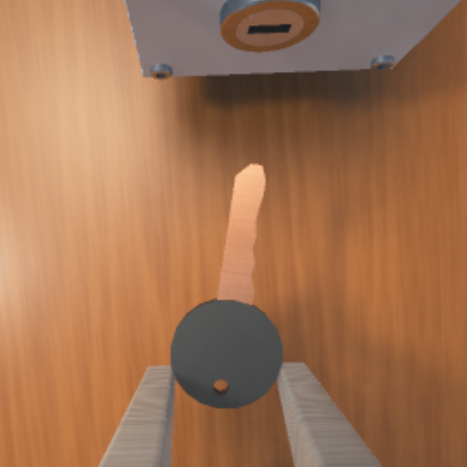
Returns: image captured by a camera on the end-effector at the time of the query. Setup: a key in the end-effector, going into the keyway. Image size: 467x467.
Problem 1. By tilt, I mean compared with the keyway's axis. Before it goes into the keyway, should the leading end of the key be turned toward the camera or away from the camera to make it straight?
away
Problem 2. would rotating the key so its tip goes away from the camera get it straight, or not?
yes
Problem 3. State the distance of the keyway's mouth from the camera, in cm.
11.5 cm
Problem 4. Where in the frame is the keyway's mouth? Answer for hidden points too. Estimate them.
[269, 29]
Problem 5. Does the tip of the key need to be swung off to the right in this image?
No.
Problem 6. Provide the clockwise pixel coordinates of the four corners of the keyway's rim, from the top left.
[249, 25], [292, 23], [288, 32], [247, 34]
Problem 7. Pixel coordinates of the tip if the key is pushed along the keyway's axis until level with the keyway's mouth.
[253, 35]
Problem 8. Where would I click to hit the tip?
[255, 165]
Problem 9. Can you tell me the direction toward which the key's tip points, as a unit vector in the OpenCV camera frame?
[0.14, -0.97, -0.18]
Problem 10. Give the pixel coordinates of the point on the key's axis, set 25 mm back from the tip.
[238, 274]
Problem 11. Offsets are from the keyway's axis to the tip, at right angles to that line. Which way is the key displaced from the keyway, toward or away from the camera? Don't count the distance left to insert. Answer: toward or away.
away
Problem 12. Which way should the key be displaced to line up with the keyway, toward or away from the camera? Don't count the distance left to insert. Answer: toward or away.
toward
